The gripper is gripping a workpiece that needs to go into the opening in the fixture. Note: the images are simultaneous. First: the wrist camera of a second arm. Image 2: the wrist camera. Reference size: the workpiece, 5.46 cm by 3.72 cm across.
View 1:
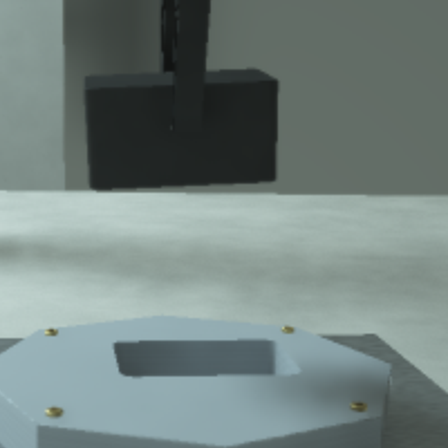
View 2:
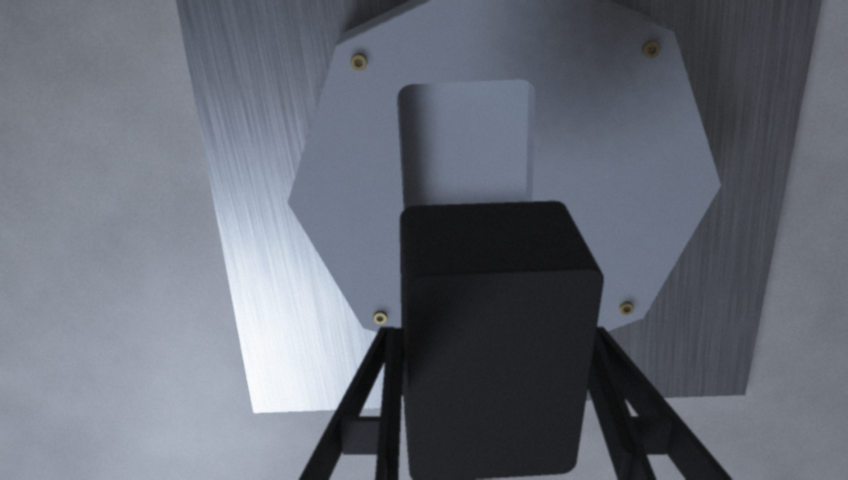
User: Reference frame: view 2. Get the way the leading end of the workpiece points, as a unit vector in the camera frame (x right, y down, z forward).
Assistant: [-0.08, -0.50, 0.86]
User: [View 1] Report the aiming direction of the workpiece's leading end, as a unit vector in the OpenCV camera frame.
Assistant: [0.03, 0.91, 0.40]
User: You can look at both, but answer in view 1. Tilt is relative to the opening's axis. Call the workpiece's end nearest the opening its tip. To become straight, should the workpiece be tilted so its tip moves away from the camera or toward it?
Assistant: It should be tilted so its tip moves toward the camera.
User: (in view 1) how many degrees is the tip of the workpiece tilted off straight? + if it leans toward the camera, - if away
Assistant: -5°
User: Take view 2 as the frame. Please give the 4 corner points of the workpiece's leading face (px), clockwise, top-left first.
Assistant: (400, 206), (566, 200), (545, 388), (403, 396)
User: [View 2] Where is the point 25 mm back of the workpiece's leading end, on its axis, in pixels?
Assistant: (497, 374)
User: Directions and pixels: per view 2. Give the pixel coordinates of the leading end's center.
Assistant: (479, 305)
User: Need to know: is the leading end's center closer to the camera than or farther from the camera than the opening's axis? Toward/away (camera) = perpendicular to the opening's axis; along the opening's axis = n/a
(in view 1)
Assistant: closer
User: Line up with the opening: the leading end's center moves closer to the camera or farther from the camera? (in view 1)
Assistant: farther
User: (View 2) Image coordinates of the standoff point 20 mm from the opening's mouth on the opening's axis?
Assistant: (471, 202)
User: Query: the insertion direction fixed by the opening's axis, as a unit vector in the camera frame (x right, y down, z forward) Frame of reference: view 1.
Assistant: [-0.02, 0.94, 0.33]
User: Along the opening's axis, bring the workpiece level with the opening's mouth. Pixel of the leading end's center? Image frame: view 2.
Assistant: (466, 205)
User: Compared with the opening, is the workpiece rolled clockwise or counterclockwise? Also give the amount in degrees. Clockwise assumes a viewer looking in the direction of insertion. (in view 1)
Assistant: clockwise, 3°
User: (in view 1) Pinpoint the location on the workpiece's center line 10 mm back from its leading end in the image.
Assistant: (177, 141)
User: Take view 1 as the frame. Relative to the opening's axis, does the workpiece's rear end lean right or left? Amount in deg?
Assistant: left, 3°
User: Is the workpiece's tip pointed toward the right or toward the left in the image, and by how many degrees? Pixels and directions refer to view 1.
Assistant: Toward the right, 3°
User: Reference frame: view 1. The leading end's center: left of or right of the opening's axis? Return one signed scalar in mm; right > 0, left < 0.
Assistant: -10
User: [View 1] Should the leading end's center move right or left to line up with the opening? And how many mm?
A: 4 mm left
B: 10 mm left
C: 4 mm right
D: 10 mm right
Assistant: D
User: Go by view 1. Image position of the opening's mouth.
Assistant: (203, 357)
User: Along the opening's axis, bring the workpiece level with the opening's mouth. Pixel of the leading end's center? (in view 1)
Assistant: (173, 357)
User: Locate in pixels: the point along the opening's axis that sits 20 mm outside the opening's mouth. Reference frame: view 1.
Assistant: (205, 297)
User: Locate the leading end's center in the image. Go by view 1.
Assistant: (178, 174)
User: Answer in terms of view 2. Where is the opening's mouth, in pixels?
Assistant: (467, 175)
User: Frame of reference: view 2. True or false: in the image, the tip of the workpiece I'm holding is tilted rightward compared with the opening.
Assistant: False
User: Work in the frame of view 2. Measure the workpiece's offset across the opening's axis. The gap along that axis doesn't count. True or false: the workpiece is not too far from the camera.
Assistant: False
